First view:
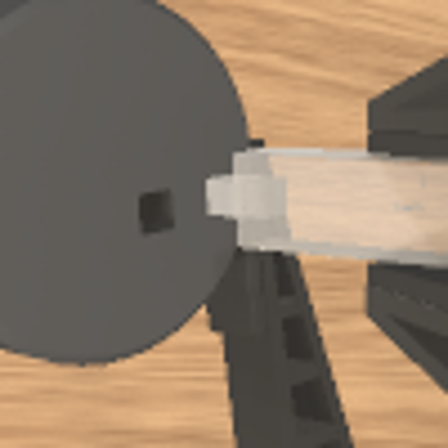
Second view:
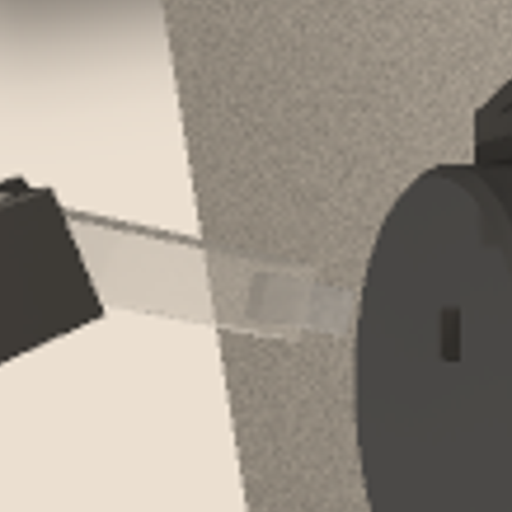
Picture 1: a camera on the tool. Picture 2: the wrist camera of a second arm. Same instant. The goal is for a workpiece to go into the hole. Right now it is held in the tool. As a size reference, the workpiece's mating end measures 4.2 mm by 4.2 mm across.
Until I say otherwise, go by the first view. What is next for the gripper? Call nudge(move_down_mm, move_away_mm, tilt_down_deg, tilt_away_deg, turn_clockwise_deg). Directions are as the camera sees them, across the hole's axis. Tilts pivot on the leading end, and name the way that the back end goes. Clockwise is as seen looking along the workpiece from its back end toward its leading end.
nudge(2.8, -1.4, 1, -12, -1)
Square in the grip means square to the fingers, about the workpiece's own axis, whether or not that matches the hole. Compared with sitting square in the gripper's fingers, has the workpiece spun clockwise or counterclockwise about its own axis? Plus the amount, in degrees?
Hard to tell from this view: somewhere between 3 degrees counterclockwise and 33 degrees counterclockwise. A closer look or another angle would help.
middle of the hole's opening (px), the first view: (156, 212)
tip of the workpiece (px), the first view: (218, 194)
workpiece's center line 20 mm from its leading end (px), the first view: (360, 203)
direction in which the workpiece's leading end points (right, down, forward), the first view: [-0.85, -0.01, 0.53]
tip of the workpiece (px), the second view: (342, 312)
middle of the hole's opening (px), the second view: (449, 334)
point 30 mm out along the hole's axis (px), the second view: (122, 338)
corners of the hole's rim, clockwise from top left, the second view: (439, 308), (460, 308), (460, 360), (439, 358)
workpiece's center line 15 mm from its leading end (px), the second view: (183, 279)
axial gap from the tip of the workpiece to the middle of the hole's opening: 9.8 mm
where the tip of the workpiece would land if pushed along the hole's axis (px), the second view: (439, 312)
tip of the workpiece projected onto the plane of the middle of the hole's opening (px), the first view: (168, 190)
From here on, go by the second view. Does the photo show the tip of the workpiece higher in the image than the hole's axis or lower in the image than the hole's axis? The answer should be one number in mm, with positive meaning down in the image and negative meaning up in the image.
-2.1
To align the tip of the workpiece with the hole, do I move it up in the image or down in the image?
down
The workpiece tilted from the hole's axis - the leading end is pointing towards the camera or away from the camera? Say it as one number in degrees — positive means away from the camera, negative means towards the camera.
2
